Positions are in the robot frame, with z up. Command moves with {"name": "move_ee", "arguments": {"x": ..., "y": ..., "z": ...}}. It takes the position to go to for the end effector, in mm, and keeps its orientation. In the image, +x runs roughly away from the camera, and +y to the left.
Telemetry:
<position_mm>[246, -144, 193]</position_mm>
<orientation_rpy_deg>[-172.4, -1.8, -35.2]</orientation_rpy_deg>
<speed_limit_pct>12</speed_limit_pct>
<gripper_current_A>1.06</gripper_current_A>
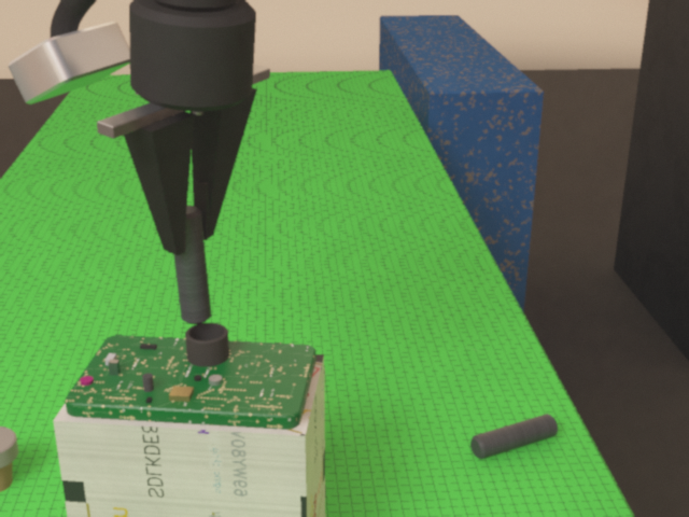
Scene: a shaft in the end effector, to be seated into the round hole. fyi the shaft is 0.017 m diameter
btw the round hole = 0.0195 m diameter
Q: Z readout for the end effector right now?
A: 193 mm

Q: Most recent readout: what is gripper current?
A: 1.06 A

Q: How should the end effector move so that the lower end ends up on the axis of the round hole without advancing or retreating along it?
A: {"name": "move_ee", "arguments": {"x": 235, "y": -150, "z": 193}}
